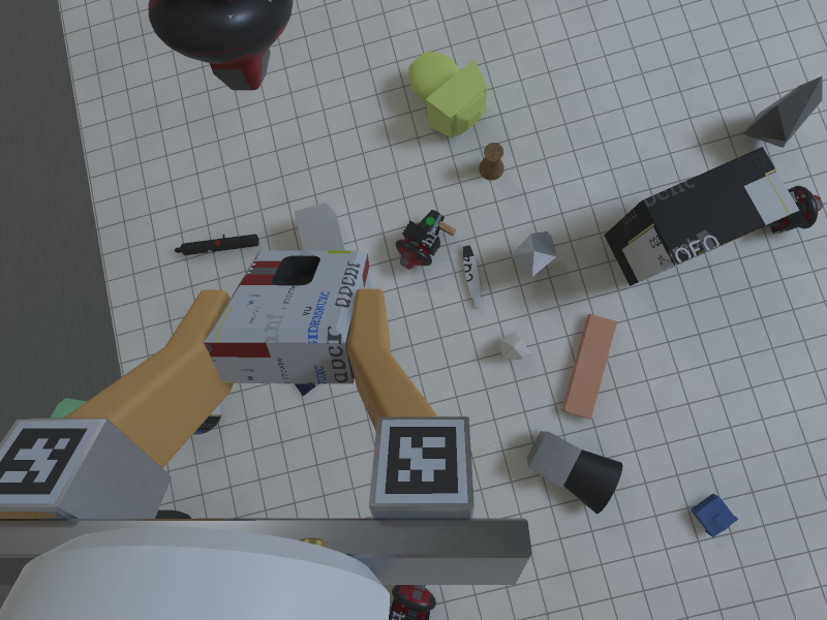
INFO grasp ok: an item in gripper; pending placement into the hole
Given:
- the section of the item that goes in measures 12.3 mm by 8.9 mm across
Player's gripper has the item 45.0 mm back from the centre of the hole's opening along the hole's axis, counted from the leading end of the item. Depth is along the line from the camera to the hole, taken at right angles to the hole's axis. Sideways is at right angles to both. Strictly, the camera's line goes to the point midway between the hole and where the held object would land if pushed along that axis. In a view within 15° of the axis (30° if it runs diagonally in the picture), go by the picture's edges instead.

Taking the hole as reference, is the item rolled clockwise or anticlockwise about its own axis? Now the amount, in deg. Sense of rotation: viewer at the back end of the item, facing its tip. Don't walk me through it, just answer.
1° anticlockwise

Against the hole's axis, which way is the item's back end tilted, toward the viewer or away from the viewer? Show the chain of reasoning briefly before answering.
If it were straight, the item would be seen about 79° from end-on
It's seen about 68° from end-on
Its back end leans 79 - 68 = 11° toward the viewer, so its tip points away from the viewer
Answer: toward

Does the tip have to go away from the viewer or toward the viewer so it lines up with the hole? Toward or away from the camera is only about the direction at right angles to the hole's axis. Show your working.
Tip at (248, 81), hole at (296, 269)
Gap along the axis ≈ 45.0 mm
Pushed straight in, it lands at (294, 264)
Its miss has a component of 5.8 px away from the viewer
Scale that way ≈ 1.98 px/mm
Offset = 5.8 / 1.98 = 2.9 mm
Answer: toward

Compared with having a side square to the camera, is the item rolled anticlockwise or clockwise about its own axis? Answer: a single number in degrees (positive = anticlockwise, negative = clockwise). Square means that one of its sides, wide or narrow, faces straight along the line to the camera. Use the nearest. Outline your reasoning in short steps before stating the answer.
Across its tip, its midline runs from (235, 81) to (262, 81)
Square to the camera, that would run from (234, 83) to (262, 79)
So it's rolled about 22° clockwise
Answer: -22

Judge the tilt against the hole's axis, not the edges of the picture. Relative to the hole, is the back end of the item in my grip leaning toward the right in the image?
No

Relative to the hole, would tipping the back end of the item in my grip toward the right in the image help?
Yes

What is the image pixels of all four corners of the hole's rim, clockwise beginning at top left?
(284, 255), (322, 255), (310, 285), (268, 285)

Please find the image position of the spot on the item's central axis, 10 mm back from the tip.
(231, 26)

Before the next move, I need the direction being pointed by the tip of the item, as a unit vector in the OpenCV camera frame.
[0.00, 0.63, 0.78]

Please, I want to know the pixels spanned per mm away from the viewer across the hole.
2.0

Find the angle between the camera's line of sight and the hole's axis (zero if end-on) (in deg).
58

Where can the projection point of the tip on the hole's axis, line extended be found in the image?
(250, 84)
